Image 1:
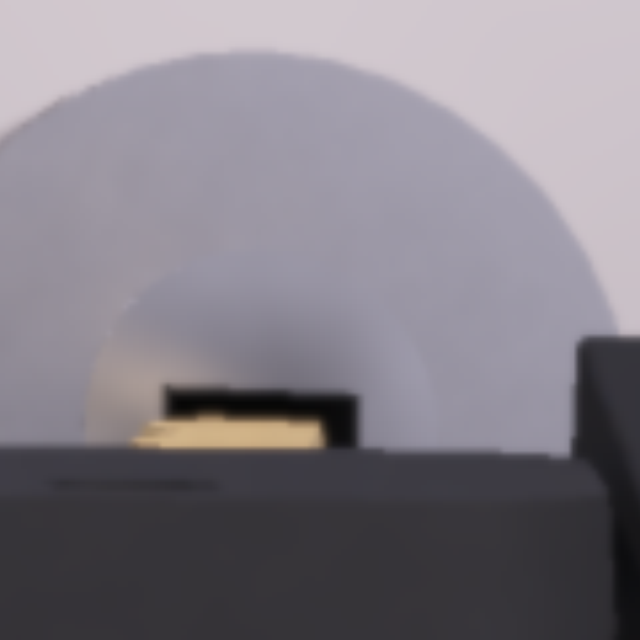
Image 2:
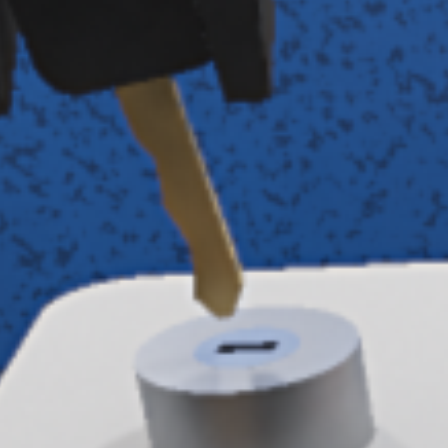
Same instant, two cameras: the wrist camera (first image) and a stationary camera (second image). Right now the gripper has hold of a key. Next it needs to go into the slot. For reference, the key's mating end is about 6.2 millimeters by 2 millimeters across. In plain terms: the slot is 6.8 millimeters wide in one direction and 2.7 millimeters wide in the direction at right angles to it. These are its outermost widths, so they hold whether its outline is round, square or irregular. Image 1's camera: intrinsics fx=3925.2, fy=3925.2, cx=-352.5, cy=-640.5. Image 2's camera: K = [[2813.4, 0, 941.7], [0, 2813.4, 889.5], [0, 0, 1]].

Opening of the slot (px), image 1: (260, 429)
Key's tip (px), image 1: (231, 451)
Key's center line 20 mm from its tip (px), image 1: (196, 487)
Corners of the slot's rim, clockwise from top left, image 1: (161, 384), (360, 393), (360, 474), (160, 465)
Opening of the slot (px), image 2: (247, 347)
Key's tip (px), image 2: (226, 314)
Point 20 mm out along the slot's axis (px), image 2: (216, 178)
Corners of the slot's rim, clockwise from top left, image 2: (219, 344), (278, 341), (275, 350), (215, 353)
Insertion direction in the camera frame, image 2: [0.04, 0.84, 0.55]
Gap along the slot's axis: 4.3 mm
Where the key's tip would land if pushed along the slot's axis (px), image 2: (233, 350)
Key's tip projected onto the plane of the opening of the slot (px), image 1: (217, 444)

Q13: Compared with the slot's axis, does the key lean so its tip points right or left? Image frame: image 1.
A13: Right

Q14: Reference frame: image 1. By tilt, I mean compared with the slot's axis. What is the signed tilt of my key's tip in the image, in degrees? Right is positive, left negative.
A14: 9°

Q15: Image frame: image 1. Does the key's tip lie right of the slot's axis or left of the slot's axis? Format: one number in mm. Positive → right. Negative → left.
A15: -1.5

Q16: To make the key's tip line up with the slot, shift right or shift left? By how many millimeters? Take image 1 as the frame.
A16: 1.5 mm right

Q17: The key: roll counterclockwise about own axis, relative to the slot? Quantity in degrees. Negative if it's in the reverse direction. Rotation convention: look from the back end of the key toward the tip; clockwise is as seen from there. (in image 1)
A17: +2

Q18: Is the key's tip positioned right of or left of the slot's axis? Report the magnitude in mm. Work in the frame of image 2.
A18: 1.6 mm left

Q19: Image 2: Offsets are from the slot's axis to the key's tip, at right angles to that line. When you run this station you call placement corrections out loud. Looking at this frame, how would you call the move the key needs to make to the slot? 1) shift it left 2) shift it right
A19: 2
